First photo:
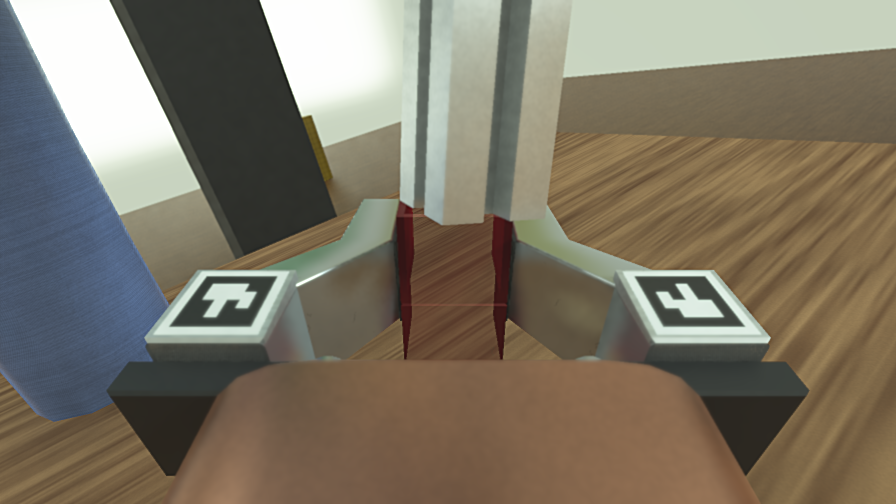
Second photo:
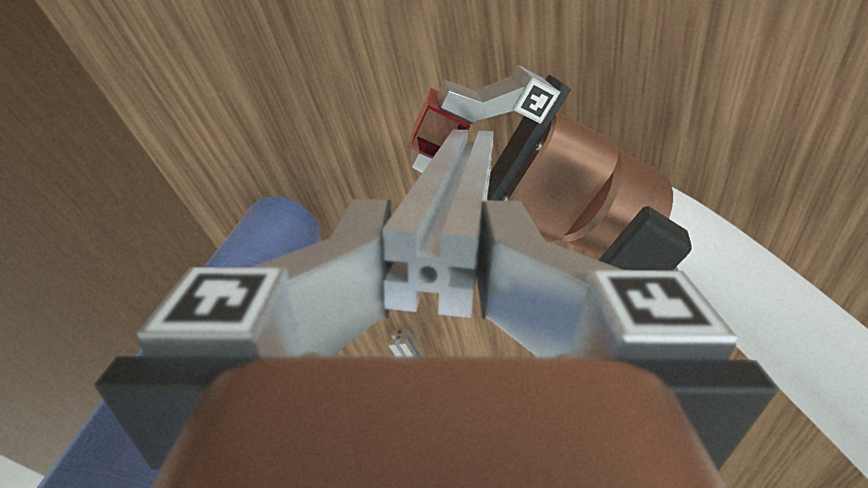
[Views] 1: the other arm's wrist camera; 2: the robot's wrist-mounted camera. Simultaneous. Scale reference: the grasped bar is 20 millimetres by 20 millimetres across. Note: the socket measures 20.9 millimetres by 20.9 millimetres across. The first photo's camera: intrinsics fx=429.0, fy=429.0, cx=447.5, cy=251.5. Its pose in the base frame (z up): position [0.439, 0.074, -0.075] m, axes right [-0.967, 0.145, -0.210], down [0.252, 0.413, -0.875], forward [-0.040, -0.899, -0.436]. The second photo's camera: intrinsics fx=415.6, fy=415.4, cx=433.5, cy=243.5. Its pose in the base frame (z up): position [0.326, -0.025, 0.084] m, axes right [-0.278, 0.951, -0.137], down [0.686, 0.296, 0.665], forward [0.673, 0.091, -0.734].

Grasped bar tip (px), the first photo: [468, 208]
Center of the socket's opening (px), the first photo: [453, 196]
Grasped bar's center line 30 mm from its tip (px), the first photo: [481, 30]
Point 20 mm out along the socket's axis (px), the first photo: [454, 105]
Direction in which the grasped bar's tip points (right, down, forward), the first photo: [-0.05, 0.95, 0.31]
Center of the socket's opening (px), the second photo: [438, 136]
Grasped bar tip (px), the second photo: [472, 150]
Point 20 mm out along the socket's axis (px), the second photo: [437, 149]
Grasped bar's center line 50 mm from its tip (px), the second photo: [462, 176]
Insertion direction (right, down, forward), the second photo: [0.04, -0.52, 0.85]
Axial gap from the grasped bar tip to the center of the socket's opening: 0.004 m
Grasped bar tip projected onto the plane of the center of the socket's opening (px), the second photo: [471, 147]
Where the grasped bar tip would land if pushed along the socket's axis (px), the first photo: [468, 228]
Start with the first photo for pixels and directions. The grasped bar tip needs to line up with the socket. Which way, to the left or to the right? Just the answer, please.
Left
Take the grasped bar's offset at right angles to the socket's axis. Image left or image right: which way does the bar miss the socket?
Image right
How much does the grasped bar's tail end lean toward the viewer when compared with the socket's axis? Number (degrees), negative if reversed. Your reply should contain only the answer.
-9.1
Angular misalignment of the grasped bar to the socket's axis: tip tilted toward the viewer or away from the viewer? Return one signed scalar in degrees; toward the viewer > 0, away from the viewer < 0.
9.1
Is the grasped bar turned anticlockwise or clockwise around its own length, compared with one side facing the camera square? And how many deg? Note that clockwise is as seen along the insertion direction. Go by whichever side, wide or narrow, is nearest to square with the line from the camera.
Anticlockwise, 28.9°
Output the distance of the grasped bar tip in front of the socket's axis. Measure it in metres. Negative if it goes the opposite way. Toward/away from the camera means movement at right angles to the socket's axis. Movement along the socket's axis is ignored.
0.018
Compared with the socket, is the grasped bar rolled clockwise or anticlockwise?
Anticlockwise
